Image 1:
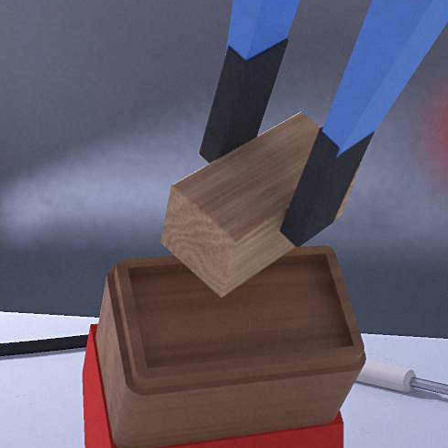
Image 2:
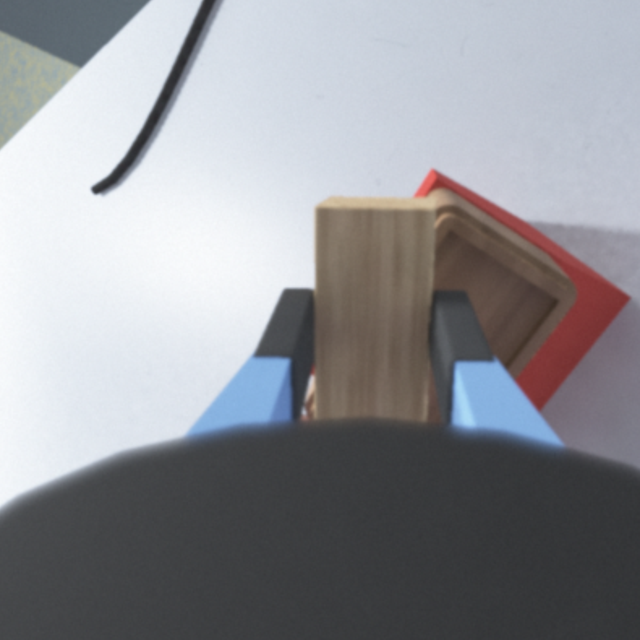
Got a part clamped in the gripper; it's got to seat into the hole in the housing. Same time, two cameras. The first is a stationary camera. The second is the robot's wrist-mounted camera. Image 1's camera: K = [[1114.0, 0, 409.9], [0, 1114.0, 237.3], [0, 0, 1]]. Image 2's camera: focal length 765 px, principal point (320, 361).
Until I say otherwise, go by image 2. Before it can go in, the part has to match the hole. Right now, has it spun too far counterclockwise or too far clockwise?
counterclockwise
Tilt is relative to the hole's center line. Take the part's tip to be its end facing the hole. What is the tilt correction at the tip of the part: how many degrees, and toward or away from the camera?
2° toward the camera
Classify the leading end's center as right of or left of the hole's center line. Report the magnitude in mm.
left, 12.7 mm
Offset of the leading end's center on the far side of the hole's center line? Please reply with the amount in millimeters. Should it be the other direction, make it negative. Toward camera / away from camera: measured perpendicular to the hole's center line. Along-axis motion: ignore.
-17.4
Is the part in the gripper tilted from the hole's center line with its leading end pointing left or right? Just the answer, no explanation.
right
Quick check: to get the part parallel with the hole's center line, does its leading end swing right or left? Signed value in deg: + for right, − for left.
-3
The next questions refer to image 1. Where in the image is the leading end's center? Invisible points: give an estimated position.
(254, 228)
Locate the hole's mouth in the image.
(242, 307)
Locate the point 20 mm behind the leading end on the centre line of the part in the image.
(268, 180)
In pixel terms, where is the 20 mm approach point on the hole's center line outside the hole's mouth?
(256, 266)
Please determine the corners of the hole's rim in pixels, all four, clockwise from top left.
(127, 267), (325, 253), (354, 345), (147, 368)
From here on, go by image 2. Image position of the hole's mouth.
(435, 361)
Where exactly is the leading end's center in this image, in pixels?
(380, 305)
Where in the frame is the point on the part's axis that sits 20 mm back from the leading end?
(372, 326)
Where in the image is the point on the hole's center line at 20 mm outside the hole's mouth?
(440, 390)
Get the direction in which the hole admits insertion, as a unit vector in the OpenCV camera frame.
[0.10, -0.33, 0.94]
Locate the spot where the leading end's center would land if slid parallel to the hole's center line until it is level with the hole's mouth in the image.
(381, 296)
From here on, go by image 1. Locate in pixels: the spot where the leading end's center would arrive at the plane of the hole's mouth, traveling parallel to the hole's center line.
(249, 245)
